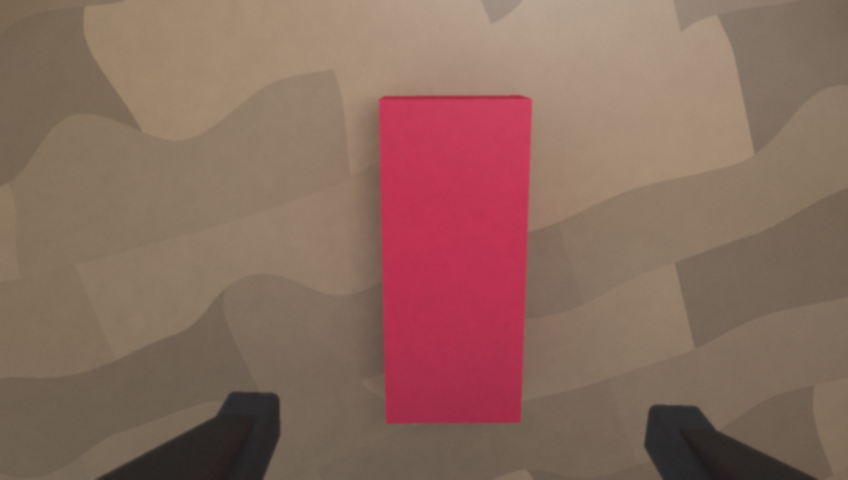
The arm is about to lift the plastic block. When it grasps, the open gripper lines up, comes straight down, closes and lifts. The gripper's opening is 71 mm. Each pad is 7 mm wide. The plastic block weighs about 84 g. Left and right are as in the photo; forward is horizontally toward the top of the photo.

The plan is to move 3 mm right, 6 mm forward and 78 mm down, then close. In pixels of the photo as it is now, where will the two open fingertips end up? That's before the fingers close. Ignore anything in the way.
(341, 268) and (573, 275)

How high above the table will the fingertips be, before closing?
11 mm

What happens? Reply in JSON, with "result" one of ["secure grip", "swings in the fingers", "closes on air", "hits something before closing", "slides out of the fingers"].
{"result": "secure grip"}

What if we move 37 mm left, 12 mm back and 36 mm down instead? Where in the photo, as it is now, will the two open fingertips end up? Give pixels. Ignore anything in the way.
(164, 383) and (446, 392)

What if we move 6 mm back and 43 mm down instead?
(316, 350) and (590, 358)
